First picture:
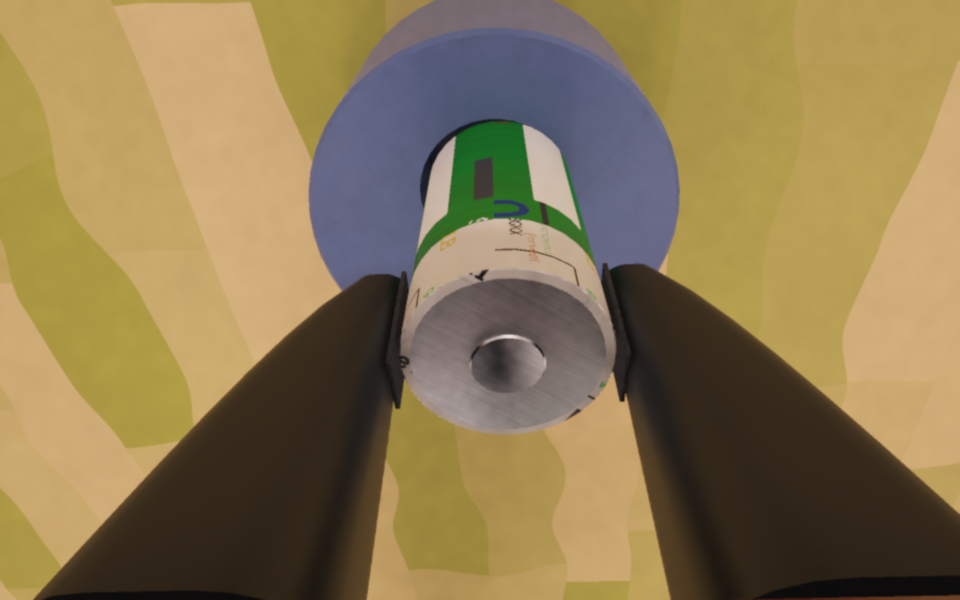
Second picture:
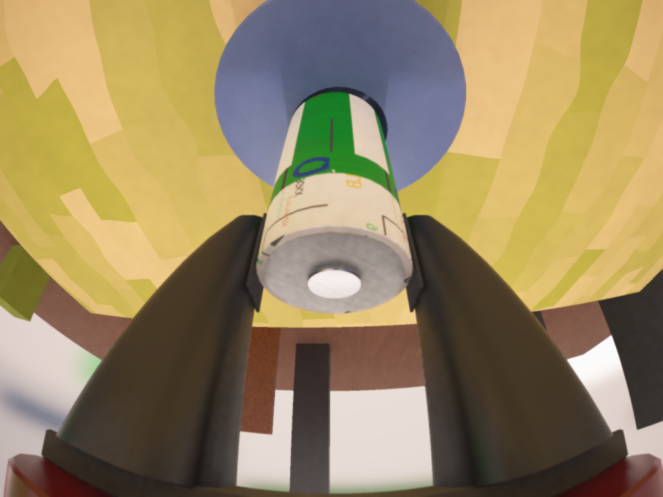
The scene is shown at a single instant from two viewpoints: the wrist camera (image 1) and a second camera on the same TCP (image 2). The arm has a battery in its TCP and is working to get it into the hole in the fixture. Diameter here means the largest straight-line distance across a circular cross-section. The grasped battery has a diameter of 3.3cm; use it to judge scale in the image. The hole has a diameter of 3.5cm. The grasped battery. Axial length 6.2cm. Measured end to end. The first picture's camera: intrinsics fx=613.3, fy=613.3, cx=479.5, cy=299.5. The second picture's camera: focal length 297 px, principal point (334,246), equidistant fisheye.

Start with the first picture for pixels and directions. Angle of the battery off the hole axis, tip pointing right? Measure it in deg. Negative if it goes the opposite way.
0
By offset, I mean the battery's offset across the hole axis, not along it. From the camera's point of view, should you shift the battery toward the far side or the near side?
The far side
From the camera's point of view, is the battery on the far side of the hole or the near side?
The near side
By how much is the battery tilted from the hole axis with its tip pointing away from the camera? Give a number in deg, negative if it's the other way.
1
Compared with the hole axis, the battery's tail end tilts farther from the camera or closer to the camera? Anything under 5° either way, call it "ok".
ok
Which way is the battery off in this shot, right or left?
It's off to the right.
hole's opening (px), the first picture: (494,192)
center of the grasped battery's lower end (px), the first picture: (499,190)
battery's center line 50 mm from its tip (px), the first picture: (505,317)
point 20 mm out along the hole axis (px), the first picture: (495,234)
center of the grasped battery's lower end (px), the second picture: (335,133)
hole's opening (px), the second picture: (338,132)
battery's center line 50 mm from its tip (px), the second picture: (334,240)
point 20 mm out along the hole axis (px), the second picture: (339,162)
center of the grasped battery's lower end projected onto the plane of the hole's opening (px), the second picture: (335,133)
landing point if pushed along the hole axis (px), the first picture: (499,189)
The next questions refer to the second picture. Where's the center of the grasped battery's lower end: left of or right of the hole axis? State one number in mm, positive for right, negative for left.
-1.2
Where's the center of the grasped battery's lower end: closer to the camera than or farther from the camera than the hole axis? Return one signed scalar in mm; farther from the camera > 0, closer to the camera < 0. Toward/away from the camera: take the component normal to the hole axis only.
0.6
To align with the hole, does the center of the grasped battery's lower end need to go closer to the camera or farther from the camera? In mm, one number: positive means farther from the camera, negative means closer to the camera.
-0.6
